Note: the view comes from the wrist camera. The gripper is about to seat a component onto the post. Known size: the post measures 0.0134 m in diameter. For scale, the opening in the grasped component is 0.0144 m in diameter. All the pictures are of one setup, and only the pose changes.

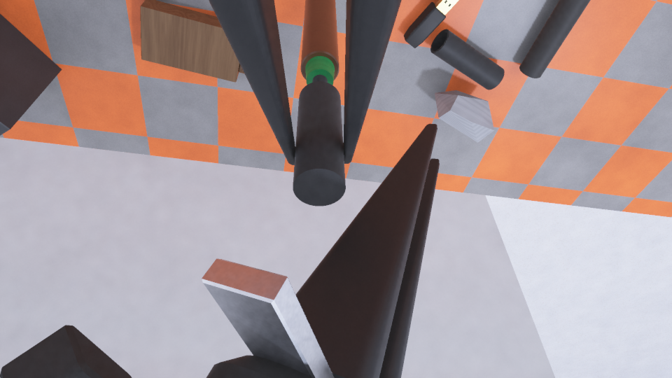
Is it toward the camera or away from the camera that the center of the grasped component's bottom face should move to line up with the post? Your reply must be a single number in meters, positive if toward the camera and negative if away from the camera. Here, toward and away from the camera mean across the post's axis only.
0.0000

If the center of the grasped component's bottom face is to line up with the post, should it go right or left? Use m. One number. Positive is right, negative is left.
0.0000

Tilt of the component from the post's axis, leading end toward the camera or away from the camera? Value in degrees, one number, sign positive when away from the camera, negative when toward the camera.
0
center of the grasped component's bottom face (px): [319, 99]
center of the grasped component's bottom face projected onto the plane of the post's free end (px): [319, 90]
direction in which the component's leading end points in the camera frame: [-0.02, -0.70, 0.71]

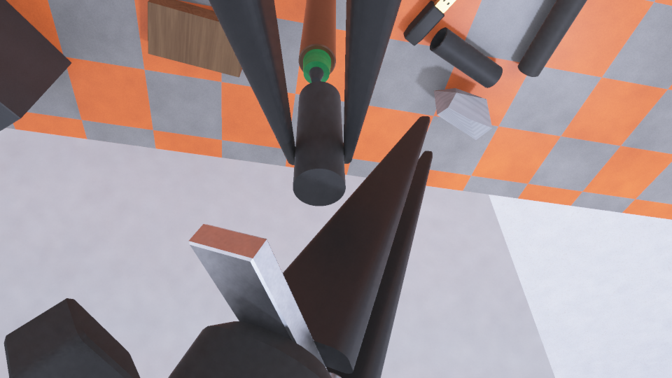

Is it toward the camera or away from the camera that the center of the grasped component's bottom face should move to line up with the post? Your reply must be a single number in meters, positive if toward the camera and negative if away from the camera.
-0.0008

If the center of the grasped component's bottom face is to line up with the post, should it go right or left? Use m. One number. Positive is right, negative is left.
-0.0021

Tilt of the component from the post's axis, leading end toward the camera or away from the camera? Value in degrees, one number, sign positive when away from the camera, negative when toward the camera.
0
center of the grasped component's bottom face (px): [319, 99]
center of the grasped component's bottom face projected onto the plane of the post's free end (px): [320, 80]
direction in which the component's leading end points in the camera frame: [-0.02, -0.70, 0.71]

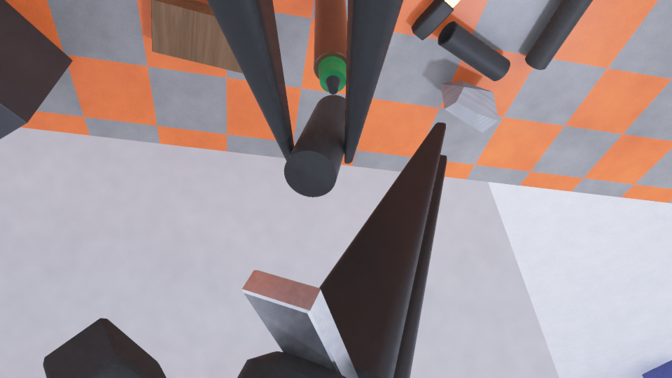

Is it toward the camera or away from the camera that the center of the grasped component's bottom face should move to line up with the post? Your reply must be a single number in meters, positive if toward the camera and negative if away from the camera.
0.0033

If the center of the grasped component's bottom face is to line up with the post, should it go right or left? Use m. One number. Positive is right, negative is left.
-0.0002

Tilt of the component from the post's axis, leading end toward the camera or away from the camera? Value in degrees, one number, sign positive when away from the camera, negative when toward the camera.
16
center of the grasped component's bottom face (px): [334, 114]
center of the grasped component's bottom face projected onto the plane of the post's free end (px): [334, 96]
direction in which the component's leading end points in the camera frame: [0.15, -0.52, 0.84]

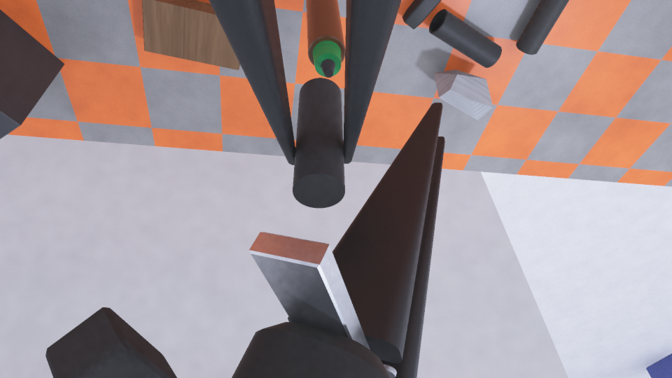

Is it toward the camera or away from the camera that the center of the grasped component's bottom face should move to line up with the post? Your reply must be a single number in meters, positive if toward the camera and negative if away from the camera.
-0.0011

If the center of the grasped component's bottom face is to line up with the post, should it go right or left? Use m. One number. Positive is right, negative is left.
0.0043

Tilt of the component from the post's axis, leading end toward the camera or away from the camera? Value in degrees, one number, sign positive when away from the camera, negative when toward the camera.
-2
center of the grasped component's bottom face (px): [320, 95]
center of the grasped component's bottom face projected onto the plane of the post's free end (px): [318, 72]
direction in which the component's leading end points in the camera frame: [-0.01, -0.75, 0.66]
